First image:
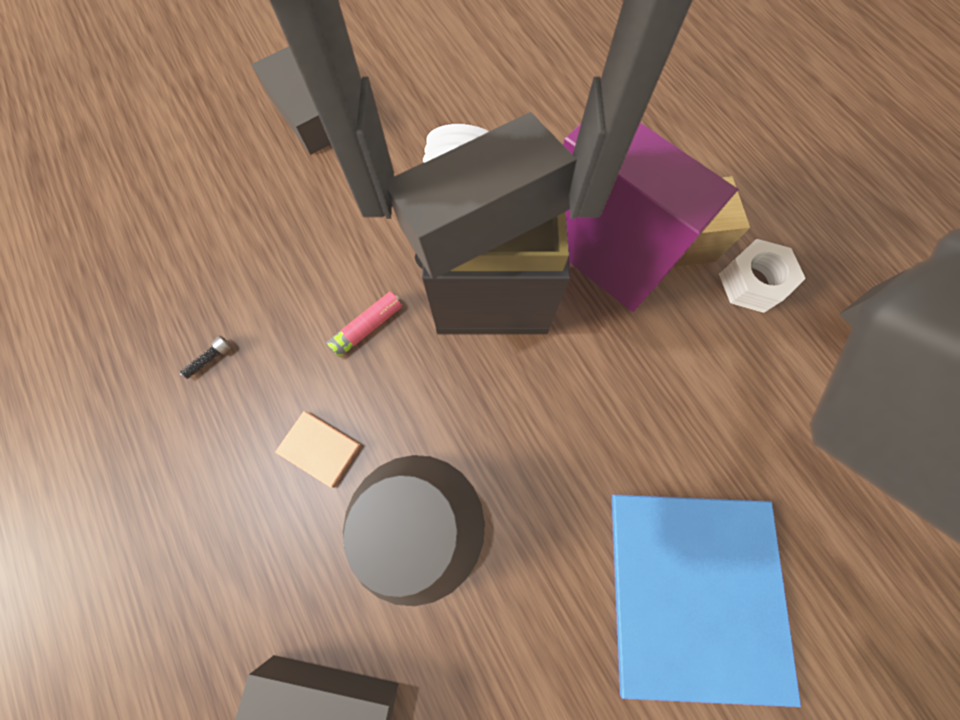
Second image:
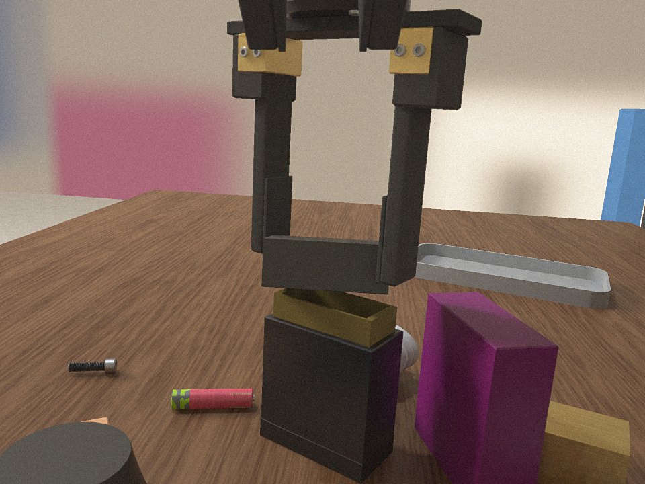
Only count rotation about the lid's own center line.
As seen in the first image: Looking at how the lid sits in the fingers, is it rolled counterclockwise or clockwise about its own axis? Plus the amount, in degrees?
counterclockwise, 29°

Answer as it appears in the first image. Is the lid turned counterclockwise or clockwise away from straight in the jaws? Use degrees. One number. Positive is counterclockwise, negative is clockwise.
29

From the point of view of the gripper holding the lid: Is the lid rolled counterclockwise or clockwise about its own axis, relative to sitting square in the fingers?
counterclockwise
